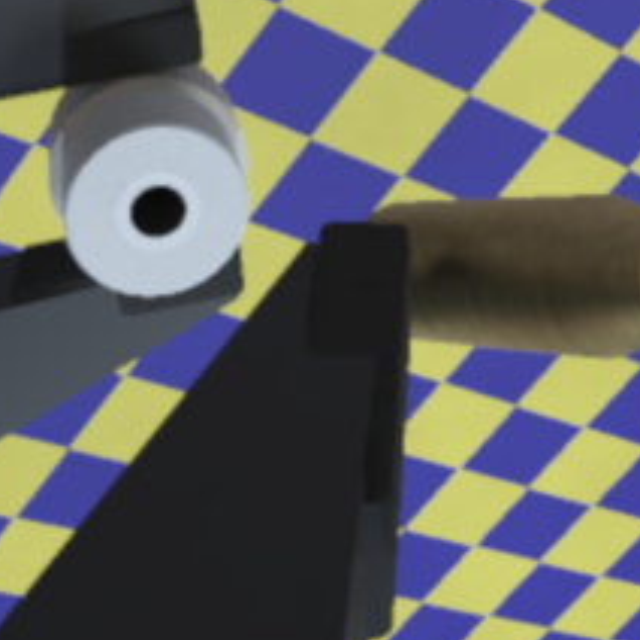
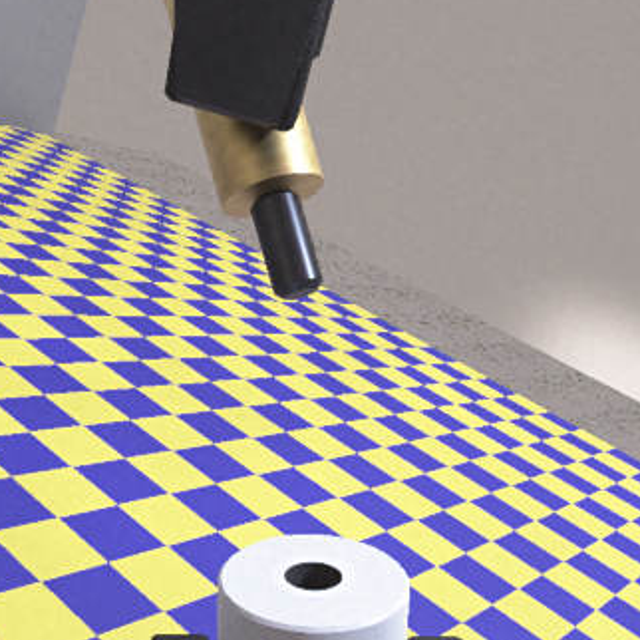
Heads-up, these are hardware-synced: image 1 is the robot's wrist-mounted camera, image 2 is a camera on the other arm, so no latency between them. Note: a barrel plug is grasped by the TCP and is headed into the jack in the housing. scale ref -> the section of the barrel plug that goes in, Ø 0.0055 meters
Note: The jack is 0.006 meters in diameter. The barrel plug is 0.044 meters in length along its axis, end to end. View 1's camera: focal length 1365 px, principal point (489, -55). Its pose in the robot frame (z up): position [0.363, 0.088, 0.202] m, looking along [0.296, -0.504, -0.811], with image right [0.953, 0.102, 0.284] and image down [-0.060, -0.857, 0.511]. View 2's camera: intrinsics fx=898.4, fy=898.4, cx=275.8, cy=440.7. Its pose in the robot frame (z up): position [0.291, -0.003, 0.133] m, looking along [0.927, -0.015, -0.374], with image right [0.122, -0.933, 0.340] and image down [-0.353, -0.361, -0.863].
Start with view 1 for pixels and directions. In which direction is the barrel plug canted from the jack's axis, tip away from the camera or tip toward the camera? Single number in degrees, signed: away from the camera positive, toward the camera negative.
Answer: 14
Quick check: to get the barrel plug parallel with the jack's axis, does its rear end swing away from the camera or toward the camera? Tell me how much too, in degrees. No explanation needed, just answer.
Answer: away, 14°
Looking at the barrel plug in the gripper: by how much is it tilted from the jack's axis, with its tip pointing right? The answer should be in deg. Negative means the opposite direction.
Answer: -26
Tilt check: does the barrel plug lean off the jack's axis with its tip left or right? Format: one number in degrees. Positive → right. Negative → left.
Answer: -26
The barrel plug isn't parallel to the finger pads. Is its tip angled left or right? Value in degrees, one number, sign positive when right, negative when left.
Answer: -37
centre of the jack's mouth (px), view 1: (158, 211)
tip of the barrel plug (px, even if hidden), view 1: (335, 267)
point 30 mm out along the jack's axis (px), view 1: (184, 343)
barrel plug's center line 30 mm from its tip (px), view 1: (547, 273)
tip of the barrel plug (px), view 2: (300, 294)
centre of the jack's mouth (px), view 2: (313, 576)
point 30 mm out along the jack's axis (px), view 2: (321, 280)
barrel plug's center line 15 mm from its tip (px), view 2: (262, 160)
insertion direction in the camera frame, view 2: [-0.01, 0.93, 0.36]
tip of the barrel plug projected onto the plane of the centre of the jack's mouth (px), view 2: (296, 514)
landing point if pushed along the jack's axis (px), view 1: (288, 168)
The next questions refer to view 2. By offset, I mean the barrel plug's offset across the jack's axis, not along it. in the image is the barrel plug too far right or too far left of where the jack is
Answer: too far left
